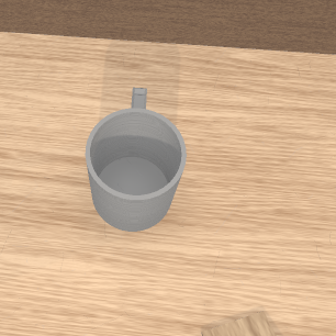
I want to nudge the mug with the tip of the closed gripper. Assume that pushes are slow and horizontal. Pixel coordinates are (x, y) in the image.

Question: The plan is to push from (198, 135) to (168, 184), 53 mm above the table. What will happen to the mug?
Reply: It slides, and turns clockwise by about 40° (seen from above).
